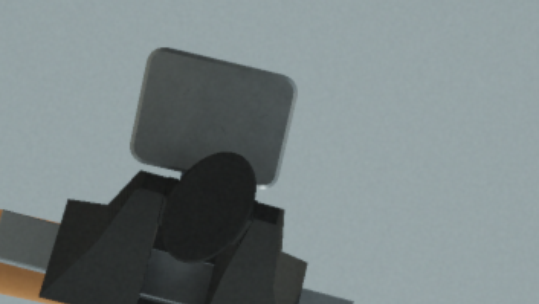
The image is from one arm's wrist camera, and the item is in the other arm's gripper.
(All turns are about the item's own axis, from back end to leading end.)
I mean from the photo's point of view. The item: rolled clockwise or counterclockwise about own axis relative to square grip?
Clockwise

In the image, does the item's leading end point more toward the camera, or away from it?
Toward

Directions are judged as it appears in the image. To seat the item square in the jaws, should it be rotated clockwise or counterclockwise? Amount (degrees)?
17.8 degrees counterclockwise
